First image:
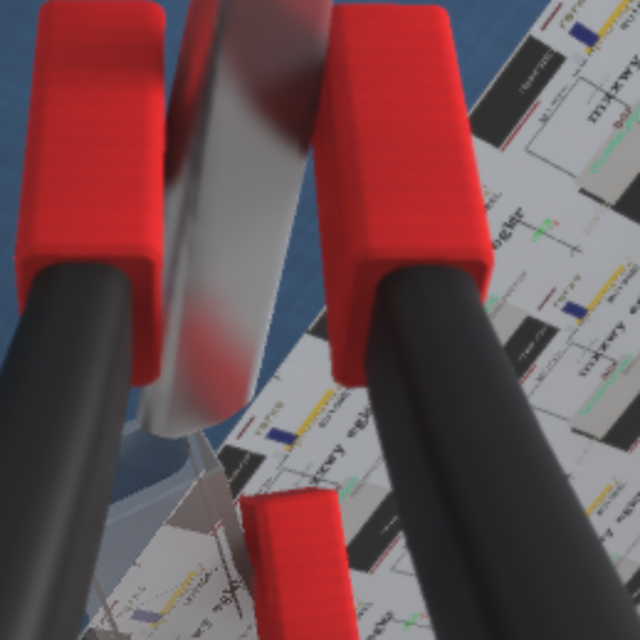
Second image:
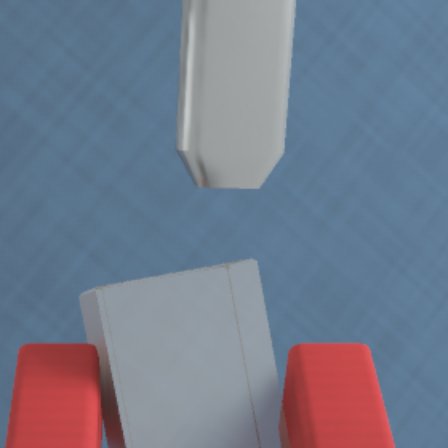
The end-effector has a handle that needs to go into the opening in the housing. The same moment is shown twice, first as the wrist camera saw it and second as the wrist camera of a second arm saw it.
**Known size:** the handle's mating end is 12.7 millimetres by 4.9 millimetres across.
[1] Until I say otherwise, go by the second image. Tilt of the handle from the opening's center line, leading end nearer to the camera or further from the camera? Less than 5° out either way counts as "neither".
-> Further

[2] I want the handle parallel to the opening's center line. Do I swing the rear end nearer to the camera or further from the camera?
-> Further

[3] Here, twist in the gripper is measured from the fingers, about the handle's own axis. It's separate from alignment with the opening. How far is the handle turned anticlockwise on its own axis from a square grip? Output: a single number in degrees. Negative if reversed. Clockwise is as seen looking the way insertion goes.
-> +23

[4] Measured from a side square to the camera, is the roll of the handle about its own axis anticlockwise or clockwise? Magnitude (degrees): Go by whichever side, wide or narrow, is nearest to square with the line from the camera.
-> Anticlockwise, 18°

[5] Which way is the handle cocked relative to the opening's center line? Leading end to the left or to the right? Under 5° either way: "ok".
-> Left

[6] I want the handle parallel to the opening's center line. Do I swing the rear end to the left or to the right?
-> Left

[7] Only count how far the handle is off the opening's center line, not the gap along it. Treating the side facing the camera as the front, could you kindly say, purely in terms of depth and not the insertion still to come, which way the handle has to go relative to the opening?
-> Toward the back
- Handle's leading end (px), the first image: [192, 419]
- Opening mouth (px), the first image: [122, 467]
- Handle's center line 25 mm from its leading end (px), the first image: [213, 288]
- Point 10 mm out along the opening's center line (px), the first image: [102, 411]
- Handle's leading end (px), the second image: [227, 187]
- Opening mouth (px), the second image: [164, 276]
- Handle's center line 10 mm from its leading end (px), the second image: [233, 95]
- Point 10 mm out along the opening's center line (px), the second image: [148, 191]
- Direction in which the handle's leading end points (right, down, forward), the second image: [-0.04, 0.96, 0.29]
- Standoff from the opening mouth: 8.5 mm
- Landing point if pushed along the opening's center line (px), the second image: [240, 260]
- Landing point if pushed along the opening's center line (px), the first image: [206, 467]

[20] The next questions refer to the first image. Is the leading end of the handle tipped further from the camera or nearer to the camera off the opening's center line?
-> Further

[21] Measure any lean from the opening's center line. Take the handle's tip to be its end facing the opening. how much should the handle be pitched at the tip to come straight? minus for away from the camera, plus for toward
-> +14°
